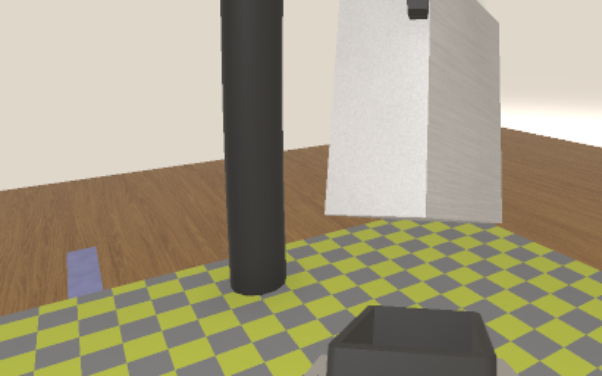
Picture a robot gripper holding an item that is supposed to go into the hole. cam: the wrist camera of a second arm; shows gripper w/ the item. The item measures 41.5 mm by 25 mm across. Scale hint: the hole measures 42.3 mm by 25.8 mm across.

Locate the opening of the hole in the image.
(417, 324)
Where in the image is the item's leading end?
(421, 219)
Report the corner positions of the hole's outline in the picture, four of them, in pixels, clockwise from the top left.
(374, 306), (472, 312), (483, 352), (340, 342)
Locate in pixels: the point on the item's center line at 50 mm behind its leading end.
(425, 24)
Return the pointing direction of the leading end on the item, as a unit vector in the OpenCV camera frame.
[-0.04, 0.97, -0.24]
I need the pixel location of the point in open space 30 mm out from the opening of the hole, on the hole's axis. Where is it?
(421, 188)
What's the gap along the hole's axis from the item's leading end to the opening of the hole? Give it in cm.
2.29 cm
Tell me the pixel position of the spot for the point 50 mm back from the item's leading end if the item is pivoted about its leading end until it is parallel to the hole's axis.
(425, 24)
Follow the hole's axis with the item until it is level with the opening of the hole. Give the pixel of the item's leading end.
(418, 323)
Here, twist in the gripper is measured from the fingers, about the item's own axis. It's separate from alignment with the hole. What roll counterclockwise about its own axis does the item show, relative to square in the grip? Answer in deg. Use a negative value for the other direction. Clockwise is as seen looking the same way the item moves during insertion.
-26
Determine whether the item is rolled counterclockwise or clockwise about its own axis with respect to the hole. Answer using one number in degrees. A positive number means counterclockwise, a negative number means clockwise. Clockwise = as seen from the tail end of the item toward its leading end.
-26
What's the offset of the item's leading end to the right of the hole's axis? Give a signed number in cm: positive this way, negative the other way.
0.02
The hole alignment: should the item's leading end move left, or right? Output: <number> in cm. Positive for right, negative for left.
-0.02
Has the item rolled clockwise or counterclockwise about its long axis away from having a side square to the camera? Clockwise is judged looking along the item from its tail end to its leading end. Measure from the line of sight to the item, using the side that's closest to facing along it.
clockwise
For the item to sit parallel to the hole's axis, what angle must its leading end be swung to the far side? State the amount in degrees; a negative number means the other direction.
0
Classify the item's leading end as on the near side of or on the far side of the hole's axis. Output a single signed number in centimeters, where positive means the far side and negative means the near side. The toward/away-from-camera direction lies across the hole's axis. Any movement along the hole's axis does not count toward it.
0.23
